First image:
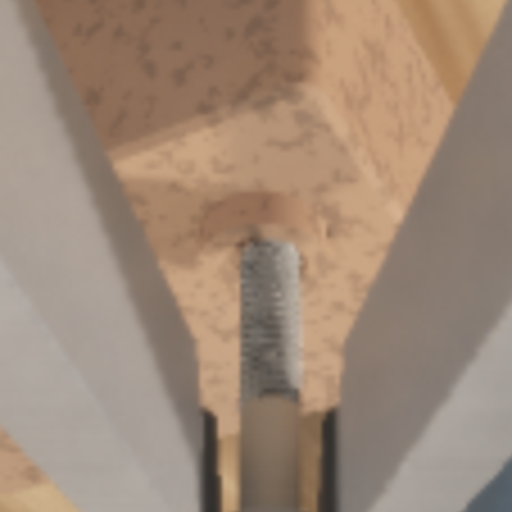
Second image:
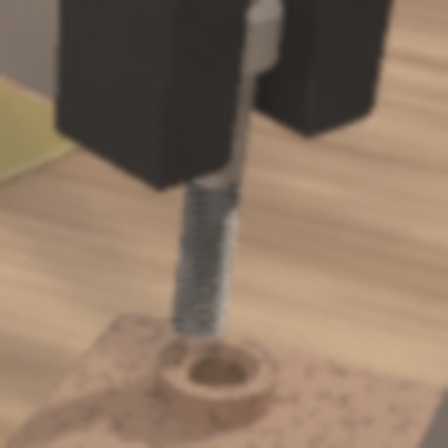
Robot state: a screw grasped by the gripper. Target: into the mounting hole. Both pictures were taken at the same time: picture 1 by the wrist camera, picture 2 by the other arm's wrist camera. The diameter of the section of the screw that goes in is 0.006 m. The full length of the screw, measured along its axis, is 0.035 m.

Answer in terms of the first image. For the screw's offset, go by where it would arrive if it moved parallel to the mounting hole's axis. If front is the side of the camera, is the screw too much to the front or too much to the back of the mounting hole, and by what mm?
Too much to the front, 4.5 mm.
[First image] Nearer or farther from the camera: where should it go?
farther
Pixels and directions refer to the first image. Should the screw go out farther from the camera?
Yes
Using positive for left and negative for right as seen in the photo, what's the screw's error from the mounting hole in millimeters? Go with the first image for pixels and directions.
-0.8 mm
